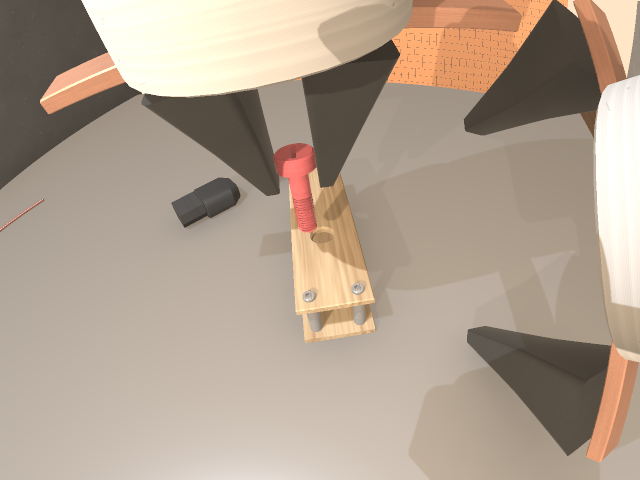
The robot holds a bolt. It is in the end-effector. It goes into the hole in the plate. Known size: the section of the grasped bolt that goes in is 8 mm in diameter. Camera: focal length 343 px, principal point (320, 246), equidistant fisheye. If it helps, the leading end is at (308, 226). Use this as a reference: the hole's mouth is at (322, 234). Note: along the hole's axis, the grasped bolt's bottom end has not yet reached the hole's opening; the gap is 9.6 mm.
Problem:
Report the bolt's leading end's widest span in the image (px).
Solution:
18 px
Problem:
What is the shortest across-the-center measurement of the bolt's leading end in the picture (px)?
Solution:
11 px
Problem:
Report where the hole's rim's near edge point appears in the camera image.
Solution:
(323, 241)
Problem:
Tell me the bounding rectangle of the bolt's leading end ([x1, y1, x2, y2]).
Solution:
[299, 221, 317, 233]
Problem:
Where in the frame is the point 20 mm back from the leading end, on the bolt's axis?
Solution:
(300, 187)
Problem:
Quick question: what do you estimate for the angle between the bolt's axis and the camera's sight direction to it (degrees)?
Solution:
51°
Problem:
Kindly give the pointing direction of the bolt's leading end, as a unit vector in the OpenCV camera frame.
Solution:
[0.13, 0.73, 0.68]
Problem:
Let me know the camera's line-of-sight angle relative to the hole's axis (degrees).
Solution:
49°
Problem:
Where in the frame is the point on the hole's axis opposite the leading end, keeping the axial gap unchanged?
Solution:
(319, 218)
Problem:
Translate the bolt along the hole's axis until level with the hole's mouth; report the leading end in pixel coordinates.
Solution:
(311, 243)
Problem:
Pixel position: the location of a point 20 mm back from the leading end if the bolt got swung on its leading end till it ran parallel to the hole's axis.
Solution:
(300, 187)
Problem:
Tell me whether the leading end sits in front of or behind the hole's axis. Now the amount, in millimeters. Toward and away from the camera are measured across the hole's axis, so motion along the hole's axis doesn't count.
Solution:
In front, 5 mm
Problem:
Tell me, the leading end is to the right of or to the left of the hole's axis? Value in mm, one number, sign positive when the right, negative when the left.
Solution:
-5
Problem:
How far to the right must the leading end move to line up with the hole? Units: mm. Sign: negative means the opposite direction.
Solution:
5
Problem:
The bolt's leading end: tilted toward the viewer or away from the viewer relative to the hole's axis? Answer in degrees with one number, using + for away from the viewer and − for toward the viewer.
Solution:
0
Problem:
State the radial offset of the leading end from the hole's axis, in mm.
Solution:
7 mm
